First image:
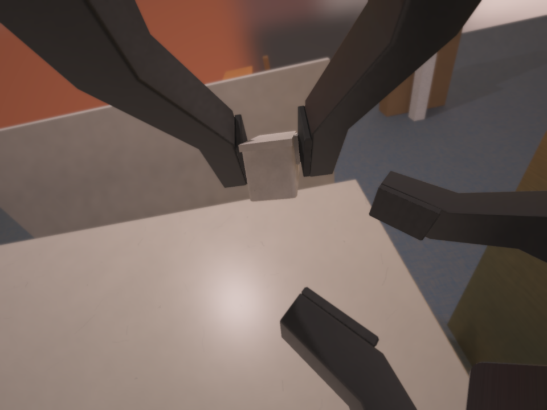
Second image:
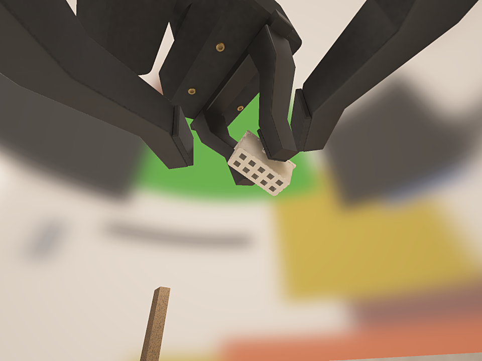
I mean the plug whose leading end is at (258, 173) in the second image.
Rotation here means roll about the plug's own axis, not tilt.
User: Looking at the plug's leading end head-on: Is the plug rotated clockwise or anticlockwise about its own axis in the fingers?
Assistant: Anticlockwise

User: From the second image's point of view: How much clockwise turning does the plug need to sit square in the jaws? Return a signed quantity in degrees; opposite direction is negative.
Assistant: 7
